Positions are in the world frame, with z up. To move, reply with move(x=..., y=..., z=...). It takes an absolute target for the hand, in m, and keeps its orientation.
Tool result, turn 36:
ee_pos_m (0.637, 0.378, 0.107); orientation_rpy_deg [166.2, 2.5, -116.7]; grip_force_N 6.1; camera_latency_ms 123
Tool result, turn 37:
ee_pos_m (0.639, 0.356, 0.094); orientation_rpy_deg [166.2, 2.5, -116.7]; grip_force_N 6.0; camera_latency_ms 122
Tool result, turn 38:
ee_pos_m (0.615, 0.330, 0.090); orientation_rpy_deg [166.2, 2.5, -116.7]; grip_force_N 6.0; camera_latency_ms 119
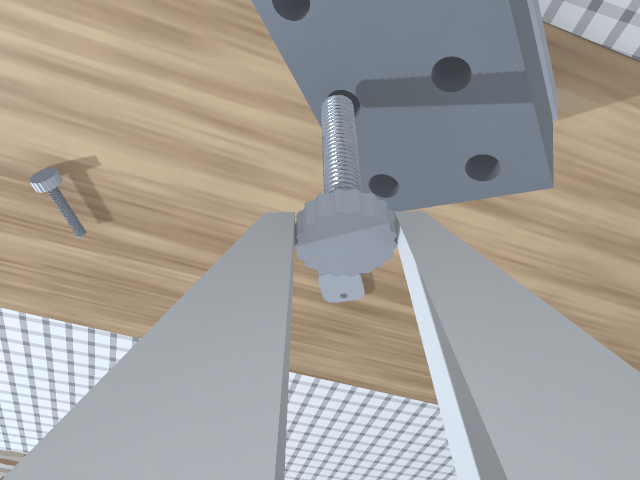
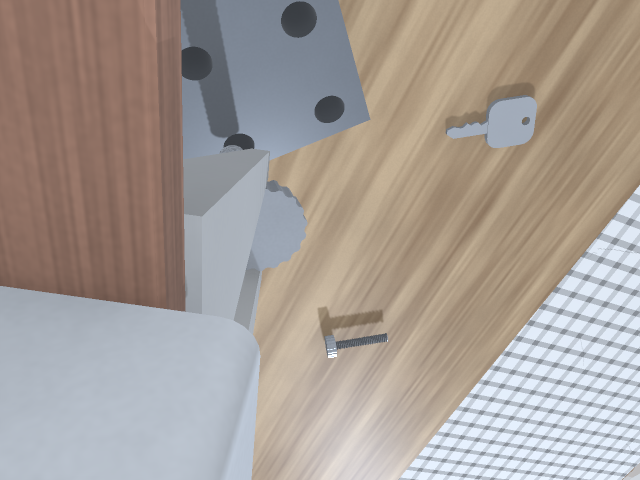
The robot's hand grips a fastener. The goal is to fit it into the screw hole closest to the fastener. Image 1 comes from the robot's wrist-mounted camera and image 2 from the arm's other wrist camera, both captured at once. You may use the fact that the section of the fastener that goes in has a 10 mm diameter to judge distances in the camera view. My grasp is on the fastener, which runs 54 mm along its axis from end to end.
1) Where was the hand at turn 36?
(0.637, 0.378, 0.107)
